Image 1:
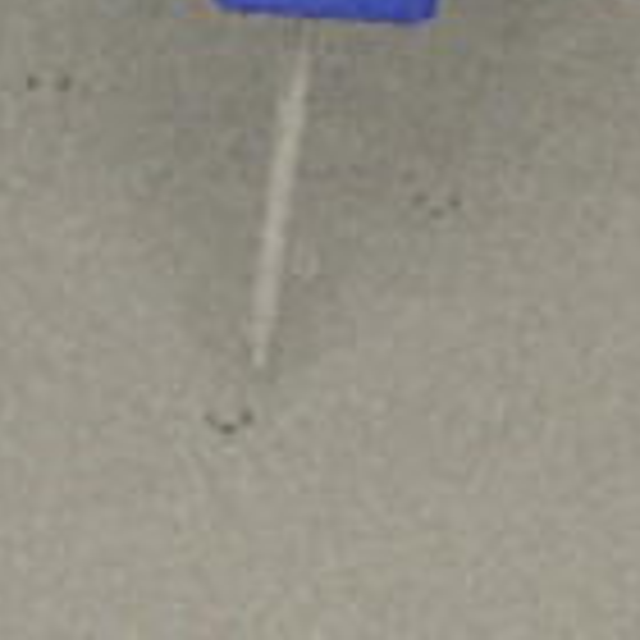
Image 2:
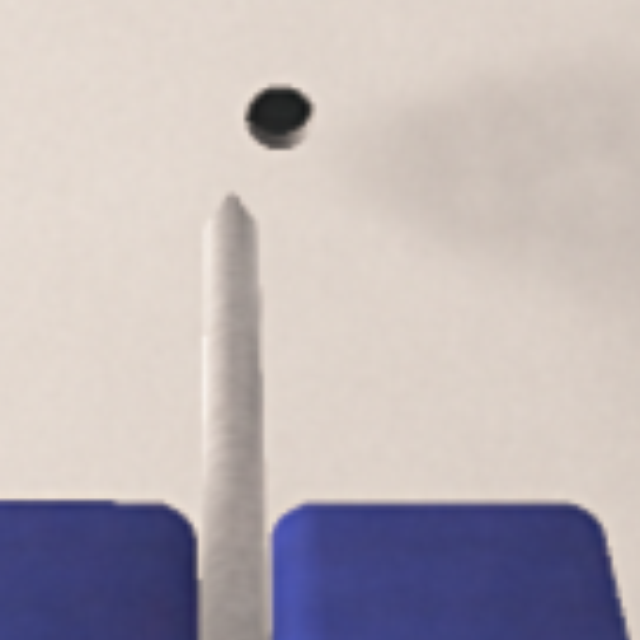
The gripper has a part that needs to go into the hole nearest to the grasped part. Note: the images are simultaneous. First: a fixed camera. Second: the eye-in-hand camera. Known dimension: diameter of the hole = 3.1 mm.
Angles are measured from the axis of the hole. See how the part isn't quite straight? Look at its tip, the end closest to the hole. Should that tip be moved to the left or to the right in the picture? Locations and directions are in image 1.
Right

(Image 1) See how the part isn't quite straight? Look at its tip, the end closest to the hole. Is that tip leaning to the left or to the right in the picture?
Left

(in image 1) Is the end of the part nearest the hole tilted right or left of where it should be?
left

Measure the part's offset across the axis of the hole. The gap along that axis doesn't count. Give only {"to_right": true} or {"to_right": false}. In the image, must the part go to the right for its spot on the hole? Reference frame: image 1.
{"to_right": false}

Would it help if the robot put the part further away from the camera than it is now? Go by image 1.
Yes

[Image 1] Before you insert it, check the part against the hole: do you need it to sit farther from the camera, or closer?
Farther
